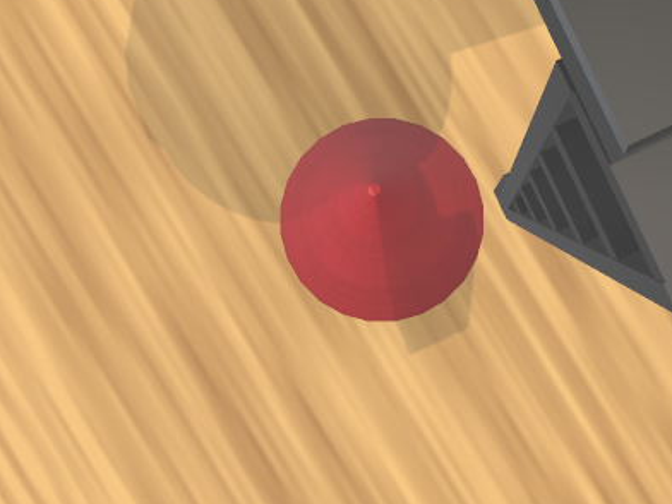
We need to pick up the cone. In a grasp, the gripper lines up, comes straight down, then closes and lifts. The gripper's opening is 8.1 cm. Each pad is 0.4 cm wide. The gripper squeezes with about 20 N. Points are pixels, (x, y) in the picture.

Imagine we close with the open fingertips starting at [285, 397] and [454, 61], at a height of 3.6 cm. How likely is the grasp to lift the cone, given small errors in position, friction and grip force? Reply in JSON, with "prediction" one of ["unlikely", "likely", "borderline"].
{"prediction": "likely"}
